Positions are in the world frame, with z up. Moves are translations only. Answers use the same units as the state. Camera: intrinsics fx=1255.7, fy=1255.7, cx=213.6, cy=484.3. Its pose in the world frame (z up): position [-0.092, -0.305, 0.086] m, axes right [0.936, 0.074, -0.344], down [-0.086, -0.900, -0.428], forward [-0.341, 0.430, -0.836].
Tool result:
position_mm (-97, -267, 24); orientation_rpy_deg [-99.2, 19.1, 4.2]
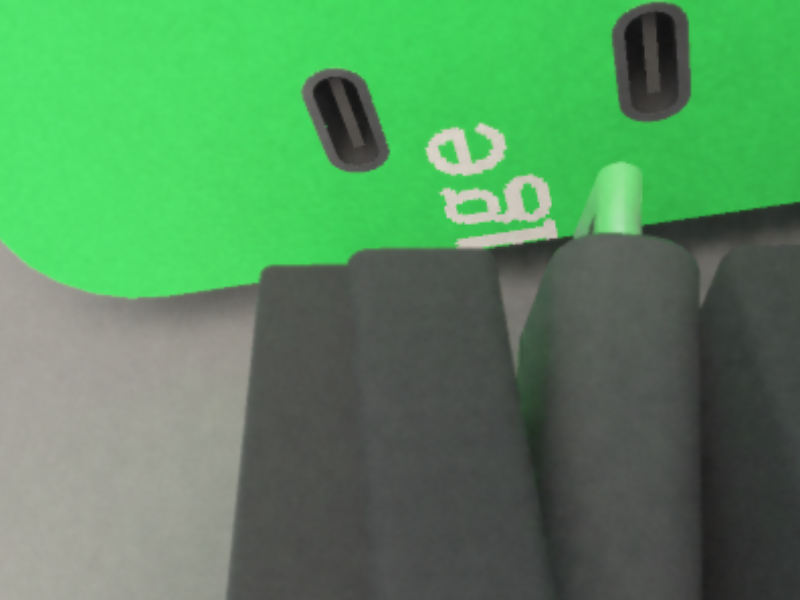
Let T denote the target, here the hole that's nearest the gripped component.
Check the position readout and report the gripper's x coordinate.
-97
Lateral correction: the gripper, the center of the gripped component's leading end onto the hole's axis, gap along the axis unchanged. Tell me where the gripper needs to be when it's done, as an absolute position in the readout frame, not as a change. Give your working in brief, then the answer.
Now at (-97, -267, 24)
Move by (3, 0, 2)
x: -97 + 3 = -94
y: -267 + 0 = -267
z: 24 + 2 = 26
Final answer: (-94, -267, 26)
